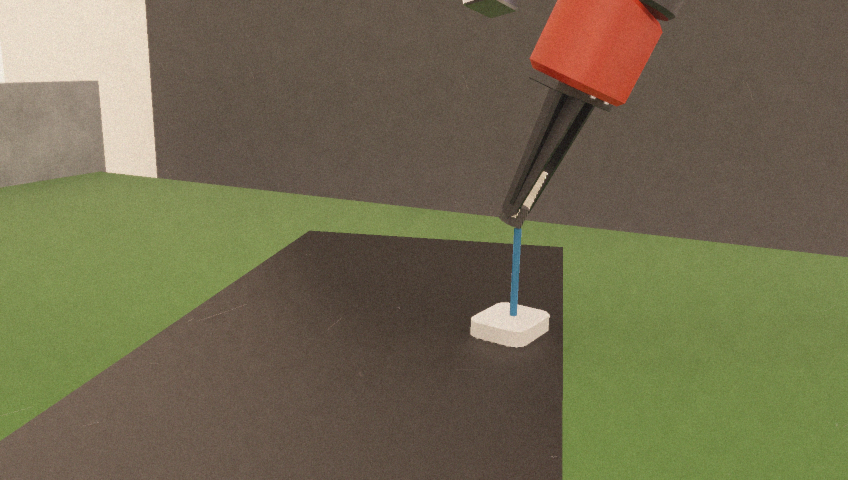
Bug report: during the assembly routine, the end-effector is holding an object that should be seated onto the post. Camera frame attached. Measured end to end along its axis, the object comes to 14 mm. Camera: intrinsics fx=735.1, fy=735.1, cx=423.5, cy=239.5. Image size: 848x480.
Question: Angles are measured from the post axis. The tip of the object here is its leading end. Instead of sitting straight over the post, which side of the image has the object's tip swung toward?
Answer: Left

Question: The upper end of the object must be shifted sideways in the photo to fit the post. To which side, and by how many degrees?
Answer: Left, 23°

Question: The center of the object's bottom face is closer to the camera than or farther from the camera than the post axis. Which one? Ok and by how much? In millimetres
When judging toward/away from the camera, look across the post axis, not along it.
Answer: Can't tell exactly from this view: somewhere between 4.0 mm closer and 9.0 mm farther. A closer look or another angle would help.

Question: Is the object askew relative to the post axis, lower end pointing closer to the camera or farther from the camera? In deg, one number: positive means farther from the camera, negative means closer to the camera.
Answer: 0
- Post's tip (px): [517, 228]
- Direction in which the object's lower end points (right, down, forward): [-0.41, 0.87, 0.27]
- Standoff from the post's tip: 3.8 mm
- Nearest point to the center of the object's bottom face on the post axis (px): [518, 223]
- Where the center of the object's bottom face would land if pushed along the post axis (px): [509, 227]
